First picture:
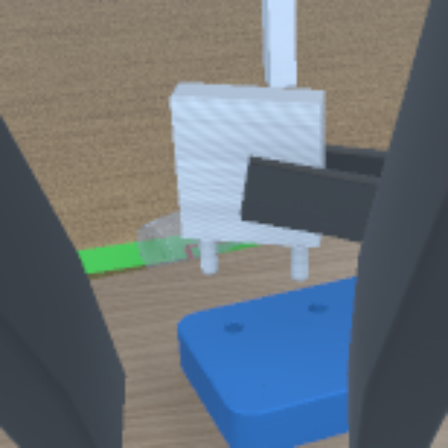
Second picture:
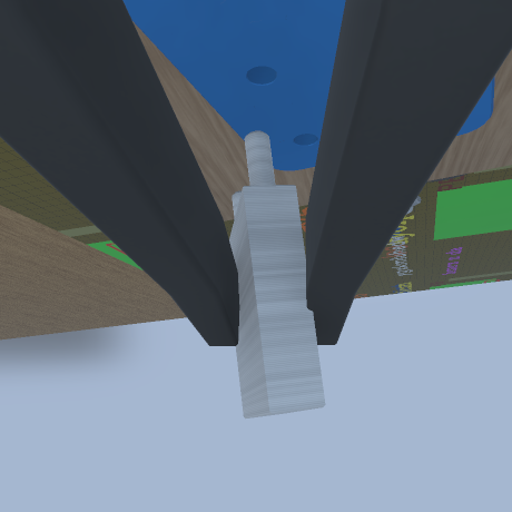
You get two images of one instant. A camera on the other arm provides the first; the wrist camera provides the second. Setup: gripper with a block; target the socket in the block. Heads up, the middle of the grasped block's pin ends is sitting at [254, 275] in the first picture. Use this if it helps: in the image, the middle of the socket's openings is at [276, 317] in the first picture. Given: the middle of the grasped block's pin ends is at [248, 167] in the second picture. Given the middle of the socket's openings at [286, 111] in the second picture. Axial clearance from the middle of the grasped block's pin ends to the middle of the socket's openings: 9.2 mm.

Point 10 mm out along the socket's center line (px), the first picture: [275, 286]
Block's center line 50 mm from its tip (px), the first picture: [248, 105]
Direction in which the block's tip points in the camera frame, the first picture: [0.00, 0.74, 0.67]
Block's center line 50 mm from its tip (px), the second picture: [276, 397]
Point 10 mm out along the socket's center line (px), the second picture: [289, 156]
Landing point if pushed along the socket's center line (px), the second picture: [245, 128]
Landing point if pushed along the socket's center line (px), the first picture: [256, 302]

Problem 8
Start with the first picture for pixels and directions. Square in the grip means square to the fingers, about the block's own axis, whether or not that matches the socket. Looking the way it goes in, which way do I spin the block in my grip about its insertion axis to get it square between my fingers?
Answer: Counterclockwise

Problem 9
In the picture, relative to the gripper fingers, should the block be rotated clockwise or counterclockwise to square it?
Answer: It should be rotated counterclockwise.

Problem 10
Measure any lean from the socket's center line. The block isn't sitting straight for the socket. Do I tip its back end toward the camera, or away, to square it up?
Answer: Away

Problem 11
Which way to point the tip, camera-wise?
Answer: Toward the camera.

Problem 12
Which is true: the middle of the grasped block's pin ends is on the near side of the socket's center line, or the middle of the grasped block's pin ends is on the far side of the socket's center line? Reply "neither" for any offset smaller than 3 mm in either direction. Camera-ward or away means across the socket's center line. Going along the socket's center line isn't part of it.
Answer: Far side

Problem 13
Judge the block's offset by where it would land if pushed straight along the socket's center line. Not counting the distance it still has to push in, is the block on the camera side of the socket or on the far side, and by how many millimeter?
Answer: On the far side, 9 mm.

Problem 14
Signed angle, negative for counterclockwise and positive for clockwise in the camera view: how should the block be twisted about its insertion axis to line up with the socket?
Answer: -31°

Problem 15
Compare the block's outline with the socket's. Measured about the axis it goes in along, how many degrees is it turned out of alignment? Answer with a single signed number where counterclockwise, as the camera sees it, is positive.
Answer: -31 degrees

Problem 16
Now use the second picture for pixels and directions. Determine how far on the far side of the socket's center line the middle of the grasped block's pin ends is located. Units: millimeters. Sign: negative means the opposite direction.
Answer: 6
